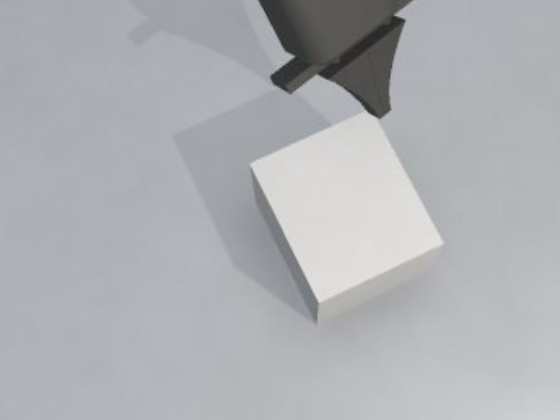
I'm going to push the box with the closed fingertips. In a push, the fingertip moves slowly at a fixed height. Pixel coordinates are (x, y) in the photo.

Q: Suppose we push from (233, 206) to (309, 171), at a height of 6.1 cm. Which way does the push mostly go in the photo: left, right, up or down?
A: right

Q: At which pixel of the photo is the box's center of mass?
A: (342, 221)

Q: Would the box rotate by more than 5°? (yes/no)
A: yes
